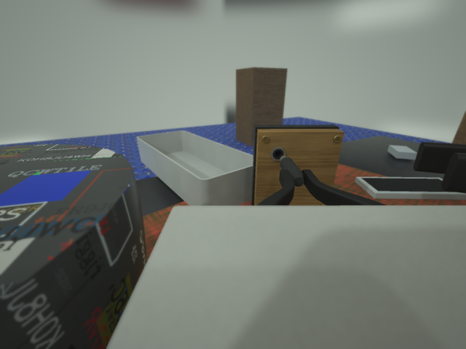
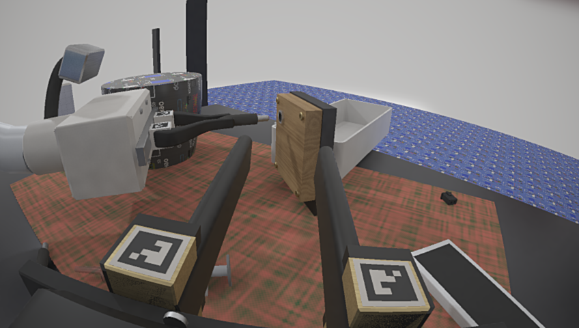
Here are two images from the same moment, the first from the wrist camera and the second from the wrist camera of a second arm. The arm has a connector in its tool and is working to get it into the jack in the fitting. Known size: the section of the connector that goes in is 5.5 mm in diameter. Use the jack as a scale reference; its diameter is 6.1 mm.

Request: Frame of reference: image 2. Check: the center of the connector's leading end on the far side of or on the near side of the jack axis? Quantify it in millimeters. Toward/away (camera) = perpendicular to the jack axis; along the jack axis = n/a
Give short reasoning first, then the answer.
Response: Image 2: tip at (268, 118), jack at (280, 116)
Image 1: tip at (283, 158), jack at (278, 154)
Let g be the gap along the axis, d the offset away from image 2's camera, and s the offset downward in image 2
s ≈ 0.5 mm
In image 2 it looks 10.1 mm out along the axis: 0.95 g + 0.31 d = 10.1
In image 1 it looks 1.5 mm across the axis (right is positive): -0.95 d - 0.32 s = 1.5
Solving: g = 11.2 mm, d = -1.7 mm
Final answer: 1.7 mm to the near side
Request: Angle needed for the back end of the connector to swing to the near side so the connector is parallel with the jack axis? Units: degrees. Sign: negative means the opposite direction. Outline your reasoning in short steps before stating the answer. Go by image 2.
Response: If it were straight, the connector would be seen about 74° from end-on
It's seen about 74° from end-on
Its back end leans 74 - 74 = 0°
Final answer: 0
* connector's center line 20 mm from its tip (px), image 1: (289, 167)
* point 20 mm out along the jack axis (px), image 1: (283, 162)
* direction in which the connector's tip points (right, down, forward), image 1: [0.00, -0.40, 0.92]
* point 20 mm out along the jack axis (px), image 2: (258, 118)
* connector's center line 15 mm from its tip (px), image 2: (251, 119)
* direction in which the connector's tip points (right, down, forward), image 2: [0.94, -0.10, 0.33]
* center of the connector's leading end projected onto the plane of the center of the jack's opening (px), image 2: (280, 117)
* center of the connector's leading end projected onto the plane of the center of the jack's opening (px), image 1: (280, 154)
